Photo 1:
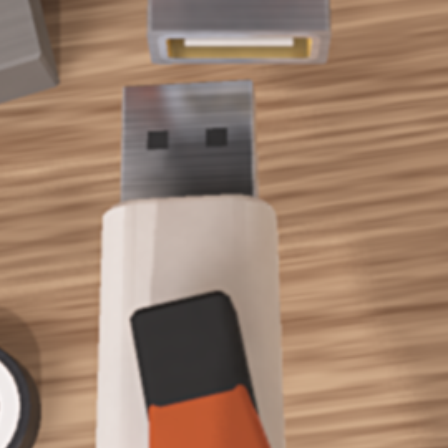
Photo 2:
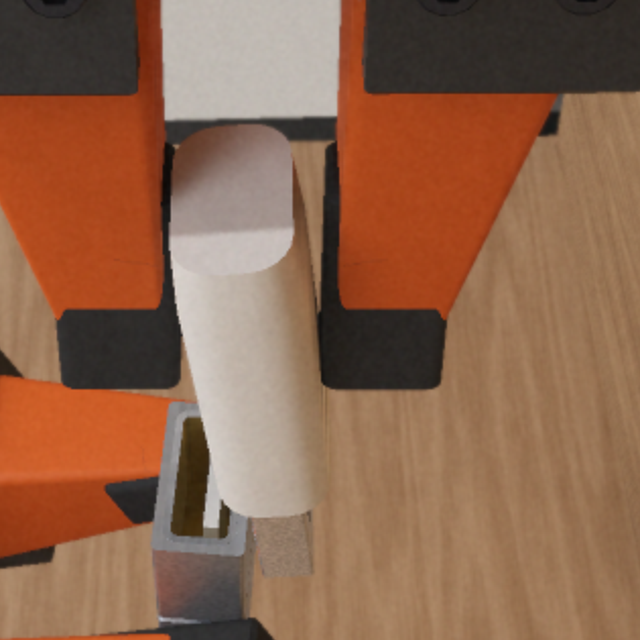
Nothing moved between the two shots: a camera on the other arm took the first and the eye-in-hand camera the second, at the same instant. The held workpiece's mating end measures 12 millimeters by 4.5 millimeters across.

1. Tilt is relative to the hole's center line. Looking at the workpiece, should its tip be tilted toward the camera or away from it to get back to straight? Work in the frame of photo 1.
toward
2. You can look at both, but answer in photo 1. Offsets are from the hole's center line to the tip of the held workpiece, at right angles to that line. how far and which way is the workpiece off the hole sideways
4.4 mm left
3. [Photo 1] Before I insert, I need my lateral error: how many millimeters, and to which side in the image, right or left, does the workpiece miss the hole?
4.4 mm, left
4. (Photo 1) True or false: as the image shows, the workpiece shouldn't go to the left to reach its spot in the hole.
True
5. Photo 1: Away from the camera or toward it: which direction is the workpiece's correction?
Toward the camera.
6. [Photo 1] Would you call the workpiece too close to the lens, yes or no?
No
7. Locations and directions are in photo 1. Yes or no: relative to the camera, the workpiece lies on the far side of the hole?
Yes
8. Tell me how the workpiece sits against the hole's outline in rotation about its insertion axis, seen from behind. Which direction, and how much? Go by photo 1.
Counterclockwise, 5 degrees
